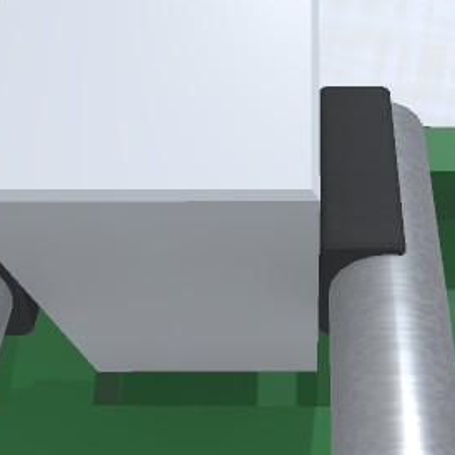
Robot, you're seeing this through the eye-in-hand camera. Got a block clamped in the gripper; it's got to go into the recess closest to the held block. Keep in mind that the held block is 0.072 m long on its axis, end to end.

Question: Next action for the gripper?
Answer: It's lined up and straight, so push it straight in.
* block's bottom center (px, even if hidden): [213, 265]
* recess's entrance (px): [227, 278]
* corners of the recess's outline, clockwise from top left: [120, 167], [344, 169], [350, 406], [92, 405]
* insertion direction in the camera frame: [-0.03, 0.55, 0.84]
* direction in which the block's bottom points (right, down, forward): [0.00, 0.53, 0.85]
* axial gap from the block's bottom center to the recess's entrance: 2.6 mm
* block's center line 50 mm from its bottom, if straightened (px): [190, 128]
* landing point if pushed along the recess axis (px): [214, 270]
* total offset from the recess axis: 2.7 mm
